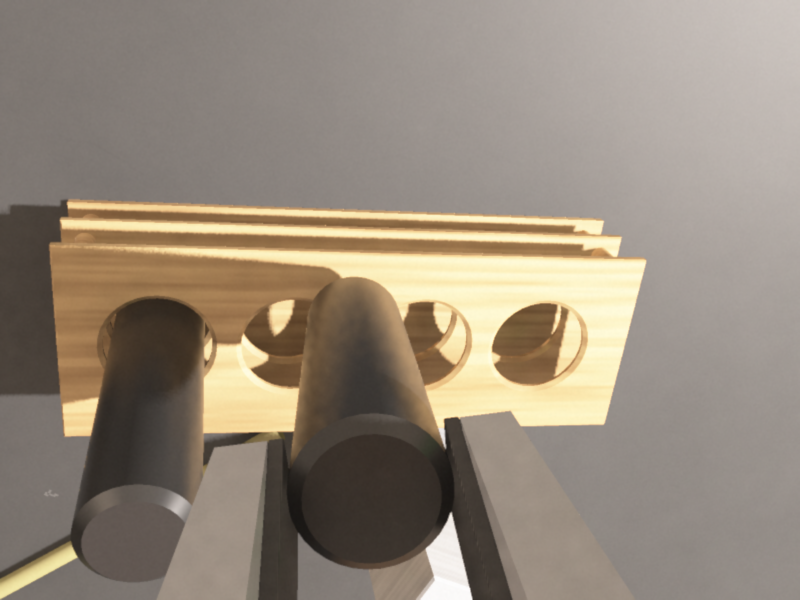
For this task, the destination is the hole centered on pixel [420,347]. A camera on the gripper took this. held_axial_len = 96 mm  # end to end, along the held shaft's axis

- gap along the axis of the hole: 9.1 mm
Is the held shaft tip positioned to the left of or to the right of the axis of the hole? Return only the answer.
left
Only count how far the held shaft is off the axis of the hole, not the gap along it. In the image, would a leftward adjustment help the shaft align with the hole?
No
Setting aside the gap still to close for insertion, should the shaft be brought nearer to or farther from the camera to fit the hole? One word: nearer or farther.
farther
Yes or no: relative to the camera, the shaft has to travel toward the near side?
No
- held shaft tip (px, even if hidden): [353, 320]
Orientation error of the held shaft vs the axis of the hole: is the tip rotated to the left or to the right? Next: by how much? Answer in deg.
1.8° right
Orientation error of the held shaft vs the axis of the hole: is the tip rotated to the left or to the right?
right
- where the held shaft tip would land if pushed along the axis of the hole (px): [348, 302]
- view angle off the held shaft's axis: 14.0°
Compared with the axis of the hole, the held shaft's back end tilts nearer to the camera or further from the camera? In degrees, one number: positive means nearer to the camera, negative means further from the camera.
15.8
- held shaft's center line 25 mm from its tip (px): [356, 348]
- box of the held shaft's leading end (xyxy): [316, 283, 391, 356]
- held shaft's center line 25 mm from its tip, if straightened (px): [371, 375]
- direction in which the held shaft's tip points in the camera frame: [-0.08, -0.22, 0.97]
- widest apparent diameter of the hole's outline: 99 px
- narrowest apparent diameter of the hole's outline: 83 px
